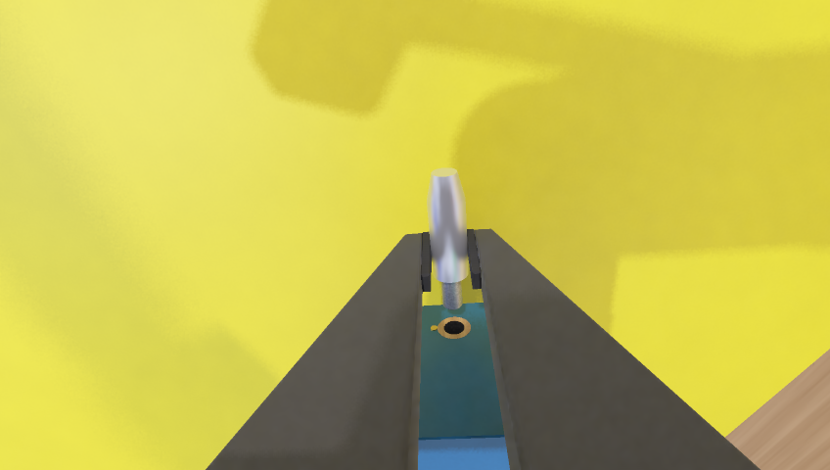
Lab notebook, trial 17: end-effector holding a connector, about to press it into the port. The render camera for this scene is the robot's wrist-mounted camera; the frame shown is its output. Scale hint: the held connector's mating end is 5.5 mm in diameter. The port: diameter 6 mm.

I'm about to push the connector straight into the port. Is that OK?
Yes. It's lined up and straight, so slide it straight in.
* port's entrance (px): (454, 327)
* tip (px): (452, 305)
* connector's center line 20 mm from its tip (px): (448, 243)
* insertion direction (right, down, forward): [0.10, 0.88, 0.46]
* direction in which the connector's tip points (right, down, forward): [0.09, 0.88, 0.46]
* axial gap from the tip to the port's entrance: 7.8 mm
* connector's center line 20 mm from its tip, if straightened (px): (448, 243)
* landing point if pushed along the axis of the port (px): (454, 327)
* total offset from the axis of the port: 0.1 mm
